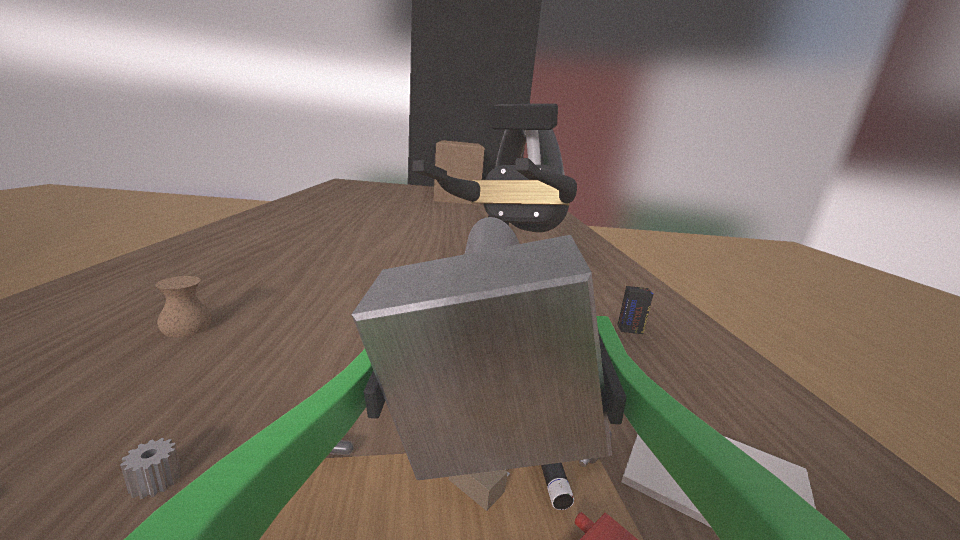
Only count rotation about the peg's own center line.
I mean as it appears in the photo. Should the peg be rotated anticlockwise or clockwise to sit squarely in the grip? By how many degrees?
clockwise, 12°

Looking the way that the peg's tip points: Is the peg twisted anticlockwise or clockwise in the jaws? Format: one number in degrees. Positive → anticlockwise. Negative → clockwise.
12

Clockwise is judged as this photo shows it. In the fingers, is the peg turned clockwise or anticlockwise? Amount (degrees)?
anticlockwise, 12°

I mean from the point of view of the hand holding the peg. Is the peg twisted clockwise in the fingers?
no
